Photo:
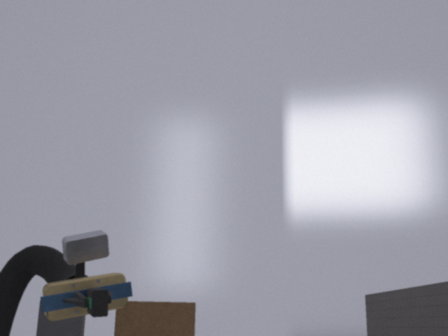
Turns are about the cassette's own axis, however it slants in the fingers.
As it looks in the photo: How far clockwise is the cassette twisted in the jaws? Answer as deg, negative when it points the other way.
7
